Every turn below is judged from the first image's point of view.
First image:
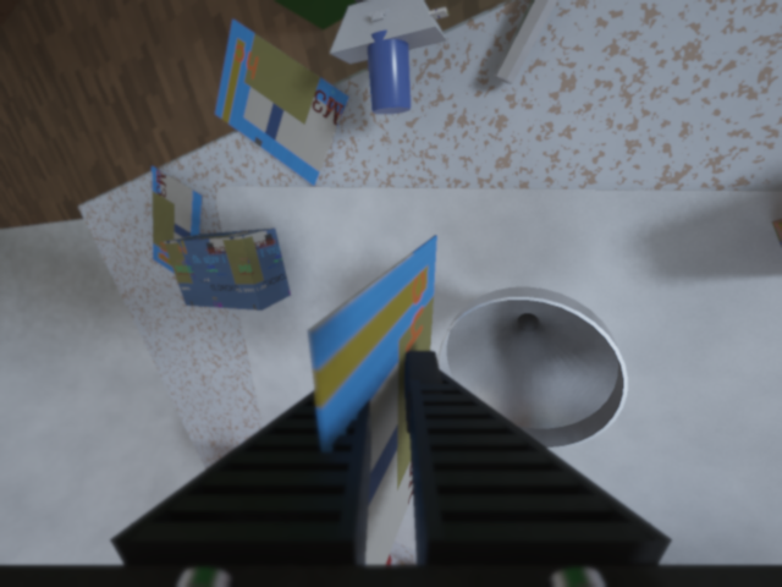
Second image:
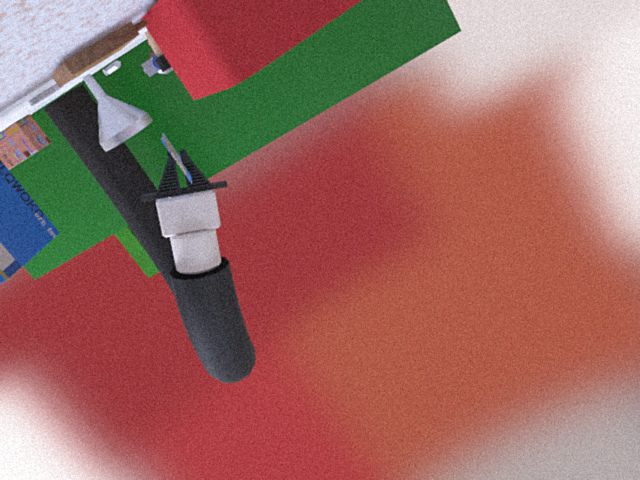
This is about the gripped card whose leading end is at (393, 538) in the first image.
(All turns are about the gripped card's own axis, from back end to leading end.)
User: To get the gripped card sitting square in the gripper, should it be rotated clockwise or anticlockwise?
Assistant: Anticlockwise
